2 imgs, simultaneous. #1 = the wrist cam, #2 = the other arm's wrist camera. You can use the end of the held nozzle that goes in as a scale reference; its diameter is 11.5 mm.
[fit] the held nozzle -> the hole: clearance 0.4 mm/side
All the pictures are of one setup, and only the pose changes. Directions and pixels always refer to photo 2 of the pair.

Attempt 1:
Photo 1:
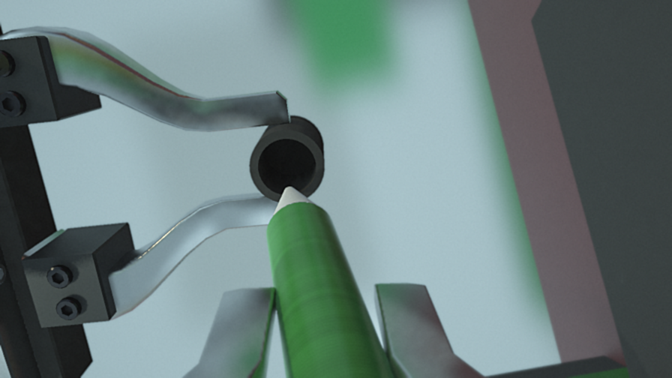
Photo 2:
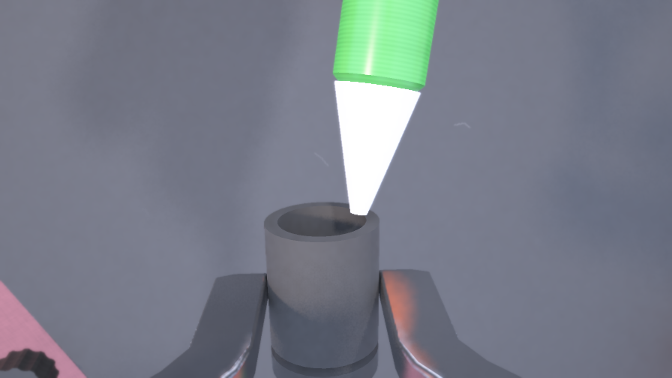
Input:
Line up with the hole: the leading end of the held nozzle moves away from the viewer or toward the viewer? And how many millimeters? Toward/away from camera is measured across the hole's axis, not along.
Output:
0.1 mm toward
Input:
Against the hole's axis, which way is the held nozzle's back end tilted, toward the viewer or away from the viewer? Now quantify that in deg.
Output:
9° away
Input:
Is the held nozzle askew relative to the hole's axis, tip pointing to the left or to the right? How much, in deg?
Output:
9° left
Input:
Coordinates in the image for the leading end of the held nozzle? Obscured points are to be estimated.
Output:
[358, 213]
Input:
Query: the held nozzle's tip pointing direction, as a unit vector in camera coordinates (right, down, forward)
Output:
[-0.14, 0.98, 0.14]

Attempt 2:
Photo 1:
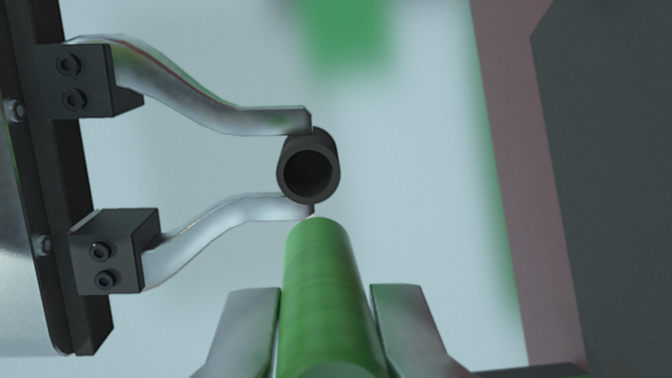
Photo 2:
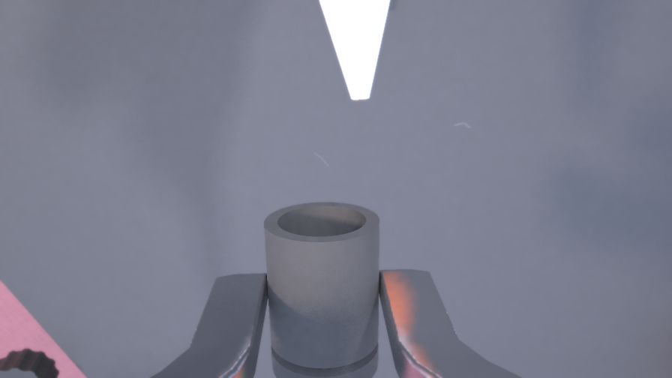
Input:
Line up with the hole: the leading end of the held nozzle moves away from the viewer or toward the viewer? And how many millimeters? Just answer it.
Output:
1.7 mm toward
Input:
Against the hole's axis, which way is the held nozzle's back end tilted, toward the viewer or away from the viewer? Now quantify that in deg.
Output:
2° away
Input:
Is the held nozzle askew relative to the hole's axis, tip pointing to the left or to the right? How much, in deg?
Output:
3° right
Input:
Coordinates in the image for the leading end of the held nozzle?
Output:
[360, 98]
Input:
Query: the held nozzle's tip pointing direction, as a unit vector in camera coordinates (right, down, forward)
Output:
[0.06, 0.97, 0.25]
